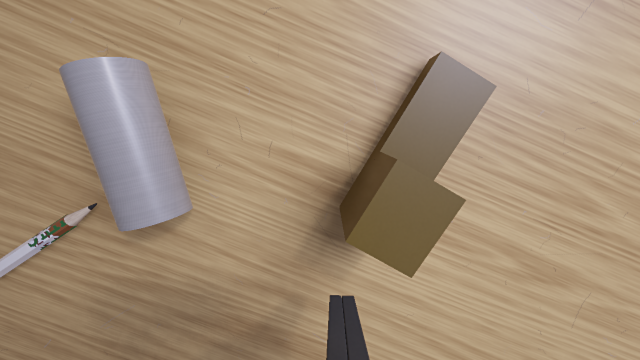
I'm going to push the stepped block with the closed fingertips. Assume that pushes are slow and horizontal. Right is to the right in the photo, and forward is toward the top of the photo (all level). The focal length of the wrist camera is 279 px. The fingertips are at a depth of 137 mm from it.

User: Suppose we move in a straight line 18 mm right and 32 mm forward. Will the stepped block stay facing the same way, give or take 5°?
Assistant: Yes.

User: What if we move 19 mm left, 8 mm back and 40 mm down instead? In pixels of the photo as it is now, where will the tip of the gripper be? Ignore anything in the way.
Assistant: (308, 279)

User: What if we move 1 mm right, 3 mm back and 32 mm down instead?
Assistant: (340, 278)

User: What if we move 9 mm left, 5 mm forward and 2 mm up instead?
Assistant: (323, 302)

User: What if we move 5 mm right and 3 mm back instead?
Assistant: (351, 313)

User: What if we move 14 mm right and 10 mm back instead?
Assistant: (369, 327)

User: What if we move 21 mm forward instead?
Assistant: (341, 268)

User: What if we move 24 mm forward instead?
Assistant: (342, 263)
